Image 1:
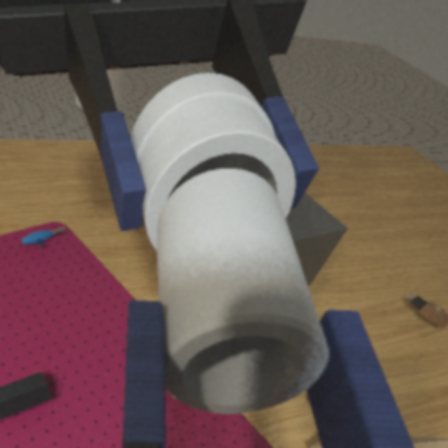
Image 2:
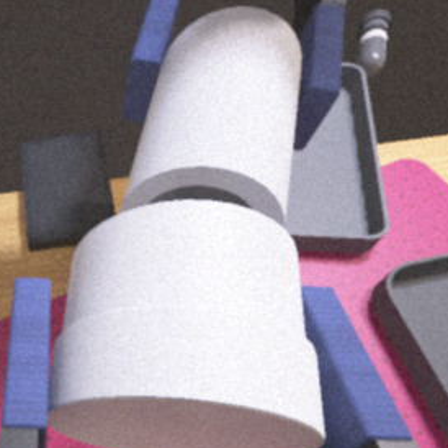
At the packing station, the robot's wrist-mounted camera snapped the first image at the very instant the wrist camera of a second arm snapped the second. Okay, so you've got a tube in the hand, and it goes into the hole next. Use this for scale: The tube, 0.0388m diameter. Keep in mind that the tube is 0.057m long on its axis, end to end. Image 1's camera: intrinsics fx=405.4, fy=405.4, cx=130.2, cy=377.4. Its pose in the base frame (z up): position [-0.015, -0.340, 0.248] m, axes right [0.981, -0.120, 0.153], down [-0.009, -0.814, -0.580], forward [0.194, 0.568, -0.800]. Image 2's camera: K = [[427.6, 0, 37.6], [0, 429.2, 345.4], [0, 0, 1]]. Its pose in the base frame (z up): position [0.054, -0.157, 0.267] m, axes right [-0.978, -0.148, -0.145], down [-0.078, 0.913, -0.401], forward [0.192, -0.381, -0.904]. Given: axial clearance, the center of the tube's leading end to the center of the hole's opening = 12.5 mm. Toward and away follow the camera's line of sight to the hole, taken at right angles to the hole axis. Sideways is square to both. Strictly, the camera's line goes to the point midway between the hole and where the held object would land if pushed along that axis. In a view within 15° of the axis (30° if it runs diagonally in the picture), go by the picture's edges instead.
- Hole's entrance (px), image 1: [219, 211]
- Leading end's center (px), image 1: [217, 229]
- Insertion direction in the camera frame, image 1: [-0.12, -0.81, 0.57]
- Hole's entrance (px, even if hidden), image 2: [175, 272]
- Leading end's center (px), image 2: [195, 227]
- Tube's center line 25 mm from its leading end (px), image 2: [210, 155]
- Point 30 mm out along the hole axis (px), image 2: [178, 178]
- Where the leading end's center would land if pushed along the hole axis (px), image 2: [195, 270]
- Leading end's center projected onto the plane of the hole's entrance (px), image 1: [208, 207]
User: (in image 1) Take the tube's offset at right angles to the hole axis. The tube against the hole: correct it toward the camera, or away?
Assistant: away
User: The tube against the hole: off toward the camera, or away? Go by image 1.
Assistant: toward the camera
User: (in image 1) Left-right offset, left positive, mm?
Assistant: 2.6 mm
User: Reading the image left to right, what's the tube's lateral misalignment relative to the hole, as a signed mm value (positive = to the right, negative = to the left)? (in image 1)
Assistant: -2.6 mm
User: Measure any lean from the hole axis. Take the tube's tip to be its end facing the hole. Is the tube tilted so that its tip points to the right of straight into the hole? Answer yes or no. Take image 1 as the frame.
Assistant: yes
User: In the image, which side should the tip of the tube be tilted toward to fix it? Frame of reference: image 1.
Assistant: Left
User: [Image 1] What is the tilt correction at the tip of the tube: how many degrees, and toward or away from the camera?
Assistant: 4° toward the camera
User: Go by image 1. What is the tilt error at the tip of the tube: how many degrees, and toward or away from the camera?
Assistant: 4° away from the camera
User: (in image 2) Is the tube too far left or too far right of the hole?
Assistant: right
